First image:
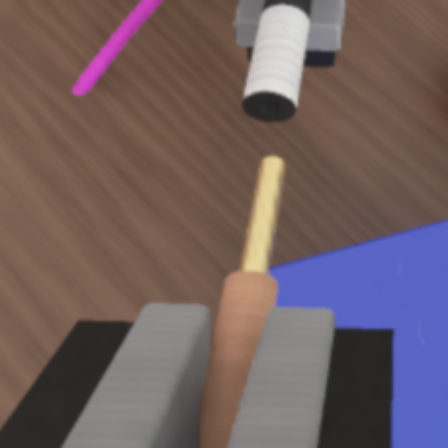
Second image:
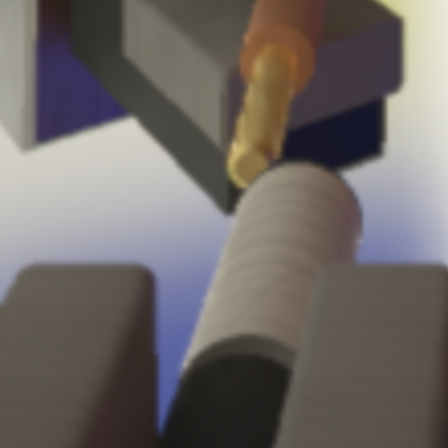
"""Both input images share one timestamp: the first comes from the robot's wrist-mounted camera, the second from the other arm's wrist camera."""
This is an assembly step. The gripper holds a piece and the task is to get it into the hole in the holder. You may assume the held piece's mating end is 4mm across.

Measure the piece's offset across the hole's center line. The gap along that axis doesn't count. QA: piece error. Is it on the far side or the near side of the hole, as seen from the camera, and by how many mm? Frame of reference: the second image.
Far side, 5.0 mm
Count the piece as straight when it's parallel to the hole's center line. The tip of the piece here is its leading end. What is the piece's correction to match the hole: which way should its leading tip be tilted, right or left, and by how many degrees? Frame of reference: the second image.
Left, 3 degrees
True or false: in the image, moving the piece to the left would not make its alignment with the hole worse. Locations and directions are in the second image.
False
